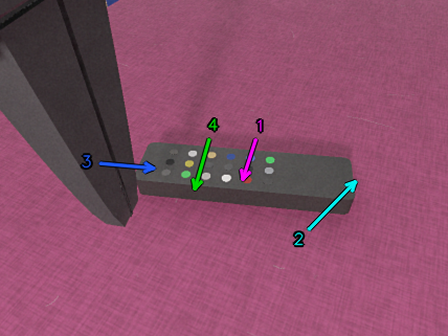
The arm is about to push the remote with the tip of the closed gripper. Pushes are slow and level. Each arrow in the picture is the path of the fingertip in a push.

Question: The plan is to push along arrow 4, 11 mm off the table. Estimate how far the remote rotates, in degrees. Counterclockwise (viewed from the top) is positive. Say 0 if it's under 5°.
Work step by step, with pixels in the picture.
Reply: The push goes from (209, 139) to (194, 188).
In the picture, it goes mostly down.
The center of mass is at (243, 176).
The push's line passes left of the center of mass.
Pushing down, left of the center of mass, turns it counterclockwise.
Answer: 32
